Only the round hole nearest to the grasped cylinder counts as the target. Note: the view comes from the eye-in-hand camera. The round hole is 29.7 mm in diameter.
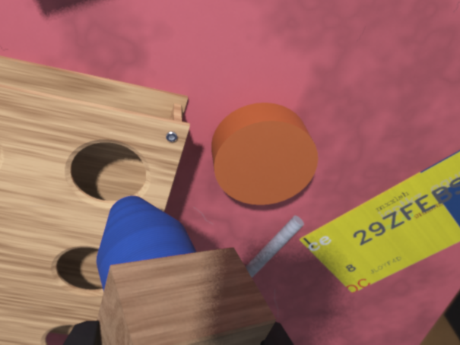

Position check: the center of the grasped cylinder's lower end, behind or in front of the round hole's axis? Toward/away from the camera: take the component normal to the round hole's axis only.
In front

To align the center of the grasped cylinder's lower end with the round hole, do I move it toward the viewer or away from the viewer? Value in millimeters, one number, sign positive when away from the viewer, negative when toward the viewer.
4.9

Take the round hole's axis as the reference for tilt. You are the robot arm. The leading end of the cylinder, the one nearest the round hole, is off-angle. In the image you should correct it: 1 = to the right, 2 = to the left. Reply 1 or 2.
1

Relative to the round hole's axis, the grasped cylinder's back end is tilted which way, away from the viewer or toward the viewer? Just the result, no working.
Away

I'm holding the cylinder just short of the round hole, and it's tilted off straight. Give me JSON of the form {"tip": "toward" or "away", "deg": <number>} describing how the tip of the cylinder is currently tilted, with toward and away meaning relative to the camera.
{"tip": "toward", "deg": 2}

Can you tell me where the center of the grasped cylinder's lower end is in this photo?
(127, 209)

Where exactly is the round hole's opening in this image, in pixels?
(107, 175)

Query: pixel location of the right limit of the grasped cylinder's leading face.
(145, 207)

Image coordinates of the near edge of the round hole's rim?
(112, 144)

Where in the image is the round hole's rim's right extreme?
(145, 181)

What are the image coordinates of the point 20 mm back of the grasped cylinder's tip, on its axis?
(145, 256)

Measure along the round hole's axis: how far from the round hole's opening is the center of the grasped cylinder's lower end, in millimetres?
22.6 mm

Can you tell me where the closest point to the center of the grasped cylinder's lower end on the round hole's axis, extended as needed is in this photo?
(99, 216)

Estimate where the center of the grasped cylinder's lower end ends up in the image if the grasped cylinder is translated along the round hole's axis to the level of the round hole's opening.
(133, 169)

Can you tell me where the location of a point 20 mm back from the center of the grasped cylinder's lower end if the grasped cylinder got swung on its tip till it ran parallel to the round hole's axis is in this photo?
(121, 255)

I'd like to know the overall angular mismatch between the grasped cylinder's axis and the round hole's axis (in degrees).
21 degrees
